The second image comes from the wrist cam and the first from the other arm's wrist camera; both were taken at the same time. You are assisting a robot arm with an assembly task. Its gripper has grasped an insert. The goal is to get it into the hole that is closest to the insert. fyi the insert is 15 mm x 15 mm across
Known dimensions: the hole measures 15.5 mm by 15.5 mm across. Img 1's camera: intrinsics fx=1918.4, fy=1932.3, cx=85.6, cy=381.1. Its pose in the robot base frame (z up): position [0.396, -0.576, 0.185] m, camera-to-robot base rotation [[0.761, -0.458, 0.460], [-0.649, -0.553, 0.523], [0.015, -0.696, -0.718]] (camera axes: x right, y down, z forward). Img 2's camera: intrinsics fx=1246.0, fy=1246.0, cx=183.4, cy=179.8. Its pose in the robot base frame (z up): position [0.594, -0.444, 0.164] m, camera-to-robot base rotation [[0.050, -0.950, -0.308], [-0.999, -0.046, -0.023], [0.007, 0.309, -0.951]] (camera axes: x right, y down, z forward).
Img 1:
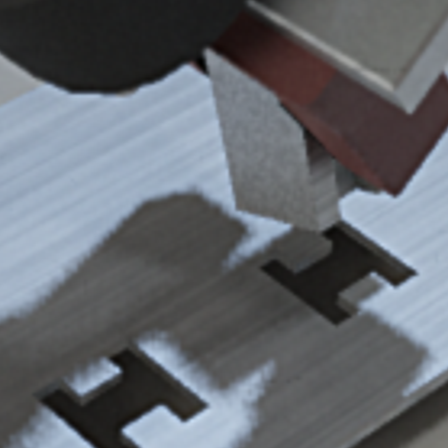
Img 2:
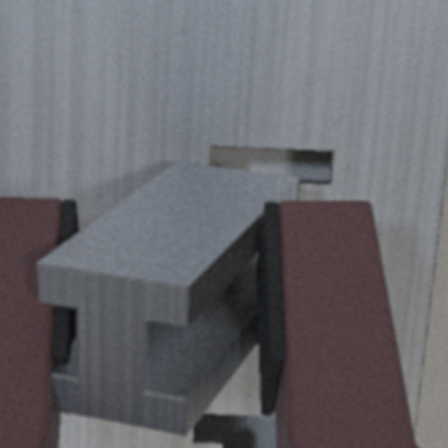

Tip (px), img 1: (317, 197)
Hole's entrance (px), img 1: (335, 267)
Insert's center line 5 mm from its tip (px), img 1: (311, 162)
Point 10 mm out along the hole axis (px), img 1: (343, 209)
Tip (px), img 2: (235, 229)
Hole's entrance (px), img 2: (268, 206)
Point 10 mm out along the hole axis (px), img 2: (274, 234)
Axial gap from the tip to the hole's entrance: 9 mm
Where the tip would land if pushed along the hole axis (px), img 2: (232, 204)
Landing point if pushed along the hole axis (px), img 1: (310, 249)

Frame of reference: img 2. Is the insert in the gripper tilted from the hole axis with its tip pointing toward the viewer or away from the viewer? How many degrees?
Away, 5 degrees

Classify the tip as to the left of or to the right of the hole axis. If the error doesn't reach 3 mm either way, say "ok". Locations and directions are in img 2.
Left

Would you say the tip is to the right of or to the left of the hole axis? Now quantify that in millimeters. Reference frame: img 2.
Left, 4 mm

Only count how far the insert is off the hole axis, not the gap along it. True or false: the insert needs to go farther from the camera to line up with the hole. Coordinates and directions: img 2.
True

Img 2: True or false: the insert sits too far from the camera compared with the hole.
False

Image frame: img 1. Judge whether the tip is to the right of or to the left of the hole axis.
Left
